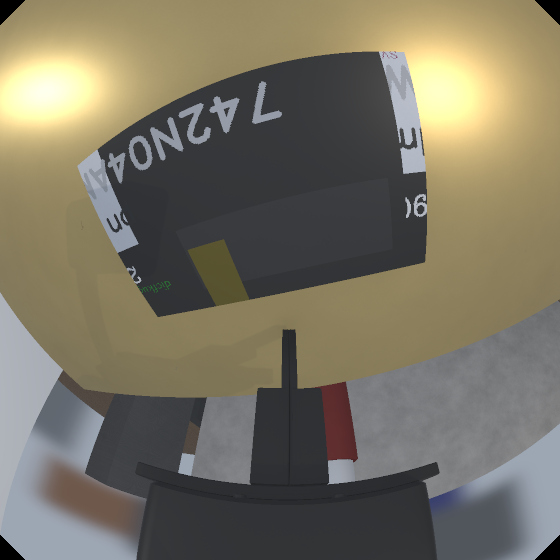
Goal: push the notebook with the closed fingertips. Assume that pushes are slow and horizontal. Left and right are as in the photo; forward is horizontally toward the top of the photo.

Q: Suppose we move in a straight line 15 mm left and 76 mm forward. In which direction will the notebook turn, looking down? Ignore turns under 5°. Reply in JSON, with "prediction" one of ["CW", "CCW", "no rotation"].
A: {"prediction": "no rotation"}

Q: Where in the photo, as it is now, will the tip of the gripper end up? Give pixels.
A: [257, 206]

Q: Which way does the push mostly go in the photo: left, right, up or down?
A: up

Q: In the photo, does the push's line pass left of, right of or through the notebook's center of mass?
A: Through it

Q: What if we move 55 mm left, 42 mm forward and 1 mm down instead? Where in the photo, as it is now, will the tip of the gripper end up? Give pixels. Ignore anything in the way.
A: [185, 272]

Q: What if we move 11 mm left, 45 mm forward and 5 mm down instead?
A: [268, 264]

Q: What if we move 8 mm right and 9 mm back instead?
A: [300, 343]
